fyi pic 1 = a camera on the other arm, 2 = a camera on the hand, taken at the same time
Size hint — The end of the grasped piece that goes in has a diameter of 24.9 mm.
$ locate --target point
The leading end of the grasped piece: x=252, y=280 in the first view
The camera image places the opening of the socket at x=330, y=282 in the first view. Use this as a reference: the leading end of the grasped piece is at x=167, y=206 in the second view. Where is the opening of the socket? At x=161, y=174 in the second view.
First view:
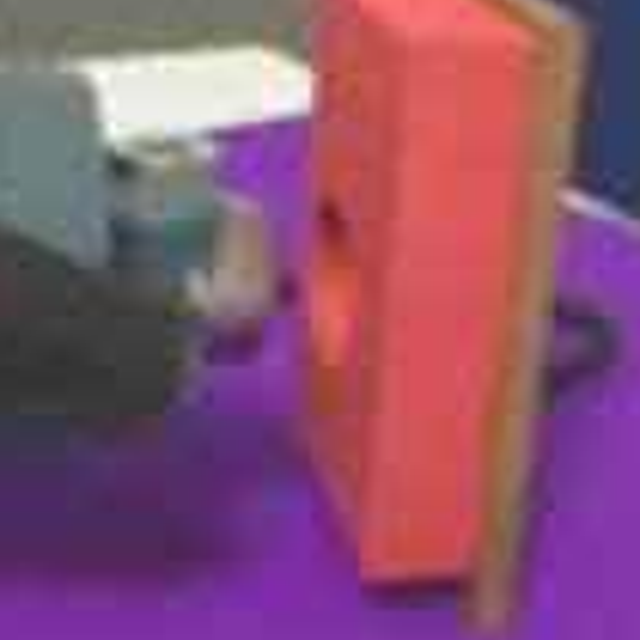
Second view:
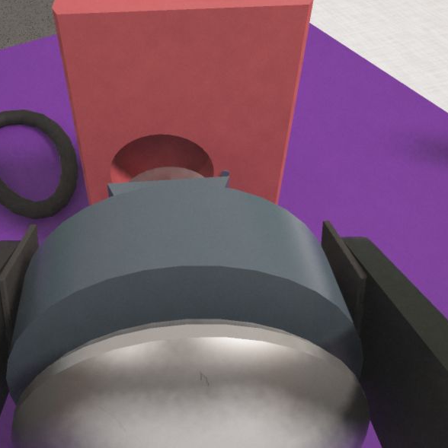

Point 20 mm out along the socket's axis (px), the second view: x=161, y=235
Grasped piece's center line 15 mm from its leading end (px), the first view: x=155, y=275
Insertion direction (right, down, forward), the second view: [0.03, -0.69, 0.72]
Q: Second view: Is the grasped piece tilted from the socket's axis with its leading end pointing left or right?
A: Left
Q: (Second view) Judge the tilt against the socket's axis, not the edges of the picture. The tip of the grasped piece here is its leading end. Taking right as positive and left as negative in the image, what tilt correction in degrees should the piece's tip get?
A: 3°
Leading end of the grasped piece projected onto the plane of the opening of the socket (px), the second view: x=167, y=170
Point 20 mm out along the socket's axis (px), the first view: x=201, y=286
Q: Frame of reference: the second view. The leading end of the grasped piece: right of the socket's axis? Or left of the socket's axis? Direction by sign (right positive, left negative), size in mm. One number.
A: 1
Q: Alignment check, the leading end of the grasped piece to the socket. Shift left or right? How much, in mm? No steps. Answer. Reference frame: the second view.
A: Left, 1 mm
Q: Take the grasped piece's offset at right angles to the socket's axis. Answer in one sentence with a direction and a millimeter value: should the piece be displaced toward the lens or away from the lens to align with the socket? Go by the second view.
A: It should be displaced 1 mm away from the lens.
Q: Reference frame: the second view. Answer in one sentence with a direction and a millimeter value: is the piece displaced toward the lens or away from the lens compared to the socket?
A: It is displaced 1 mm toward the lens.
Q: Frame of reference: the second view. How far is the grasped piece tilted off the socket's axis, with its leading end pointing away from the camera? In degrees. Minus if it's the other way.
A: 6
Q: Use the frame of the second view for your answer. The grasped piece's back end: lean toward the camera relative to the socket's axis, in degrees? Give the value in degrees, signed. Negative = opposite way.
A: 6
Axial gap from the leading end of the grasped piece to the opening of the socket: 12 mm
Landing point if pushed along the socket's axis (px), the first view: x=332, y=277
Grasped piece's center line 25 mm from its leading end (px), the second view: x=175, y=290
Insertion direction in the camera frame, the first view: [0.97, -0.03, 0.24]
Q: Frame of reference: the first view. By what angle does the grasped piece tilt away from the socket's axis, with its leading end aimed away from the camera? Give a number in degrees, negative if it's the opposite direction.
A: 6
